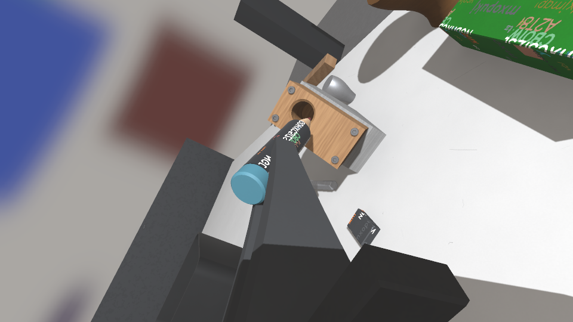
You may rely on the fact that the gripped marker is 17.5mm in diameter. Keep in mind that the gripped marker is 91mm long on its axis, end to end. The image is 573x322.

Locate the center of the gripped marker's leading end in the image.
(309, 118)
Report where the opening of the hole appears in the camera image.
(301, 113)
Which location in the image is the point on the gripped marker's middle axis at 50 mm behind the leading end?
(282, 149)
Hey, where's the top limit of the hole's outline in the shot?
(301, 101)
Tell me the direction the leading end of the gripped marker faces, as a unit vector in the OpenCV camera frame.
[0.37, -0.47, 0.80]
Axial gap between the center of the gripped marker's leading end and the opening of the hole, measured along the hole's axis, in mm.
Hard to tell from this far: probably 18 to 42 mm. A closer look would help.
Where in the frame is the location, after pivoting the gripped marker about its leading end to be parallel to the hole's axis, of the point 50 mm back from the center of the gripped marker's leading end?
(284, 119)
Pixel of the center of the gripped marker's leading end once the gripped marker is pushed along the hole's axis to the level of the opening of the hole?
(317, 118)
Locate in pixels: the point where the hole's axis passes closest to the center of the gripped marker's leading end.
(292, 113)
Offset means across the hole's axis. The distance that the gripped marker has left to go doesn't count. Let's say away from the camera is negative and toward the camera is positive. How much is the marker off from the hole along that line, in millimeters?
+12.6 mm
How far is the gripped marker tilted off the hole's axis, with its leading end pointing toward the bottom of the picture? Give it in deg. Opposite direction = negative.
-19
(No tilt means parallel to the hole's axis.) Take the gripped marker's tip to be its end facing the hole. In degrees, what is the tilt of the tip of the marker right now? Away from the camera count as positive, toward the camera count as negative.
-3°
